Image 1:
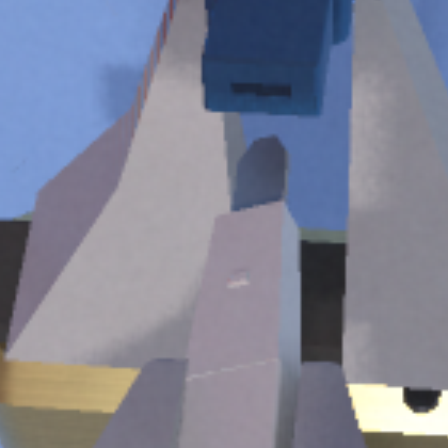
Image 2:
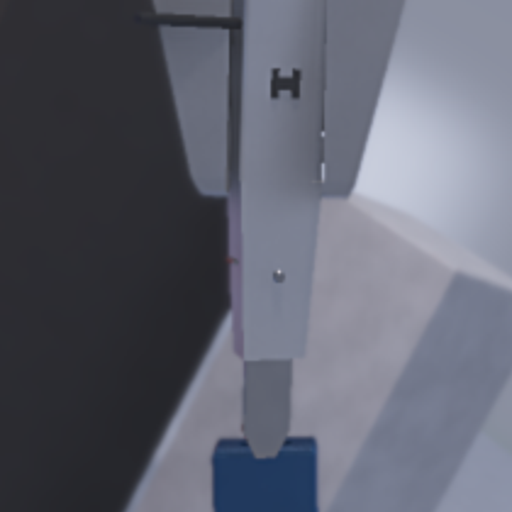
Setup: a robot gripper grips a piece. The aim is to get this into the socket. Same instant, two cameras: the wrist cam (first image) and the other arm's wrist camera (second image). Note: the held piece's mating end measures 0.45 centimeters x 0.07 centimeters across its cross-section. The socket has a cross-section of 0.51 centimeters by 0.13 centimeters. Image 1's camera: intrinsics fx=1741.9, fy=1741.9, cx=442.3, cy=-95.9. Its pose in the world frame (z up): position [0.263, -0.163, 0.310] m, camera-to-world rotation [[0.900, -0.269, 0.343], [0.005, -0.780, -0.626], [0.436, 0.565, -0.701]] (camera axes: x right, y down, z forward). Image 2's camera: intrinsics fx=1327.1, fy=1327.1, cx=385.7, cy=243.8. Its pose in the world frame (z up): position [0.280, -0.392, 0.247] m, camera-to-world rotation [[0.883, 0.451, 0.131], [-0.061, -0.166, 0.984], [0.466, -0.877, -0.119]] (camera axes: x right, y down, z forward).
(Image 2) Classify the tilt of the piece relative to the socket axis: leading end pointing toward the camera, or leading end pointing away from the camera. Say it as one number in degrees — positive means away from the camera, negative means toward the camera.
1

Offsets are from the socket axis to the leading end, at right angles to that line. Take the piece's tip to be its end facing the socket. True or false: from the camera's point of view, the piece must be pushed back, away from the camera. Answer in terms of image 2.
True

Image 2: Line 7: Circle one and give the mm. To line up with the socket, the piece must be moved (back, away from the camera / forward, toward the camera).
Back, away from the camera, 5.4 mm

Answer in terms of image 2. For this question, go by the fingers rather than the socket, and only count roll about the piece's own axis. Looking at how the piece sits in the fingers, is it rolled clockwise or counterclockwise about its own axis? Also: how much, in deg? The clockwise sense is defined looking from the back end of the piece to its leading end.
Counterclockwise, 19 degrees

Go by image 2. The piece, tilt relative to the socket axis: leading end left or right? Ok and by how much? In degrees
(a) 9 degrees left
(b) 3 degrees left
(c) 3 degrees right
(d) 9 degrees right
b

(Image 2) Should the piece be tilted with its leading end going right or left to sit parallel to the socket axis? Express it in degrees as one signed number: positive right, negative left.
3

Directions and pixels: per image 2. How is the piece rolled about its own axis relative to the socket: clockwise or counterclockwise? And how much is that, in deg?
Counterclockwise, 19 degrees

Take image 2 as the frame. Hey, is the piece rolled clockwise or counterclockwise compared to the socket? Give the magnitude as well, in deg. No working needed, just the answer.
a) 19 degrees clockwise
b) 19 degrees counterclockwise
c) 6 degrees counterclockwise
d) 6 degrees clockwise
b
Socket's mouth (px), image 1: (261, 89)
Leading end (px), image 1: (265, 138)
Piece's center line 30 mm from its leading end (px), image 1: (237, 432)
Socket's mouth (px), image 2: (265, 444)
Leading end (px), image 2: (265, 457)
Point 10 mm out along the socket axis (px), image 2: (263, 343)
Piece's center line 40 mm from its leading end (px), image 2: (280, 25)
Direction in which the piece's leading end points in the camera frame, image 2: [-0.05, 0.99, 0.13]
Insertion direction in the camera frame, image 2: [0.01, 0.99, 0.12]
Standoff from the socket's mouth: 0.2 mm
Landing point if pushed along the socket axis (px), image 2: (265, 459)
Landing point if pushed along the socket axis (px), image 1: (266, 136)

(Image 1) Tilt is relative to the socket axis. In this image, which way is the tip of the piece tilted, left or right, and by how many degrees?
Left, 3 degrees
